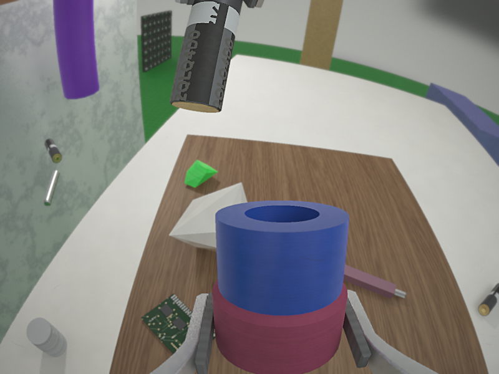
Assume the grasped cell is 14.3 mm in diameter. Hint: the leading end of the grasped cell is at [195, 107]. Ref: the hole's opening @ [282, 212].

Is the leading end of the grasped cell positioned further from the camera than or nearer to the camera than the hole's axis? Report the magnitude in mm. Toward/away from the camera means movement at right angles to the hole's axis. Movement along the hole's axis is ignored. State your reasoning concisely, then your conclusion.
Tip at [195, 107], hole at [282, 212]
Gap along the axis ≈ 25.6 mm
Pushed straight in, it lands at [197, 201]
Its miss has a component of 13.1 px further from the camera
Scale that way ≈ 0.82 px/mm
Offset = 13.1 / 0.82 = 16.0 mm
=> Further, 16.0 mm
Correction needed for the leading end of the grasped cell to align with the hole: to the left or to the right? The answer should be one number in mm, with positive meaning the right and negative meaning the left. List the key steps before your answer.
Tip at [195, 107], hole at [282, 212]
Gap along the axis ≈ 25.6 mm
Pushed straight in, it lands at [197, 201]
Its miss has a component of 84.1 px to the left
Scale that way ≈ 4.05 px/mm
Offset = 84.1 / 4.05 = 20.8 mm
=> 20.8
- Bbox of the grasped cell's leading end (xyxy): [169, 101, 221, 113]
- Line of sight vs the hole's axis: 77°
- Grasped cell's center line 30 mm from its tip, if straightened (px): [197, 9]
